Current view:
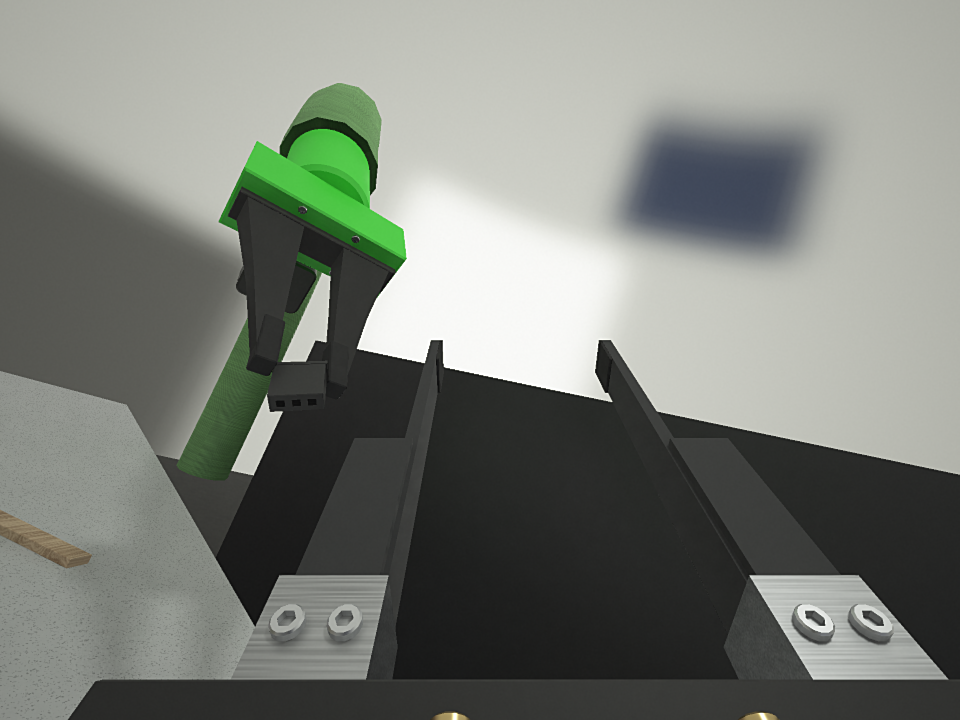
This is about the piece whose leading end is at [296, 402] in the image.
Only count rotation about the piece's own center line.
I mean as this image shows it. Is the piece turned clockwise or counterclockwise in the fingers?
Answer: Counterclockwise
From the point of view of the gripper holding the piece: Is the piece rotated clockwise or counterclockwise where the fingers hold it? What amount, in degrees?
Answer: Clockwise, 30°
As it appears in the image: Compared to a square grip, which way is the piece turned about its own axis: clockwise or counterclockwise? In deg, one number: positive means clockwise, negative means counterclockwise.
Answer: -30
